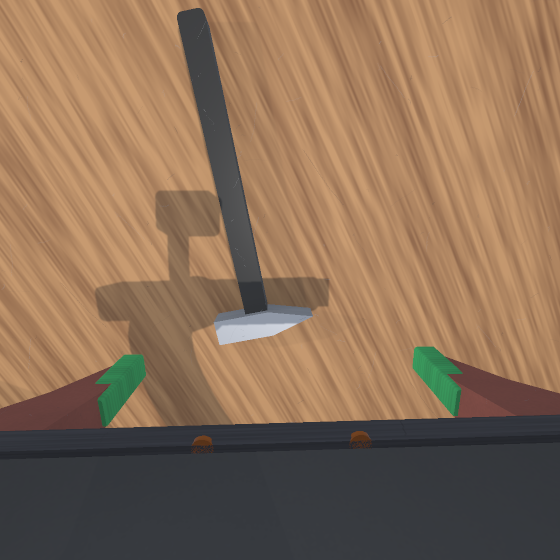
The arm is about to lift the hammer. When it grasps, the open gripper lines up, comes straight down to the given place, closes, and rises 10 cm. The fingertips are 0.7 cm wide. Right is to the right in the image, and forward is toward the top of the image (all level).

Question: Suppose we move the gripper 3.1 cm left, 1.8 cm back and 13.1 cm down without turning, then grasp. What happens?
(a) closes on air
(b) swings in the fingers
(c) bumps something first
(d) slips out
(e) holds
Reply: e
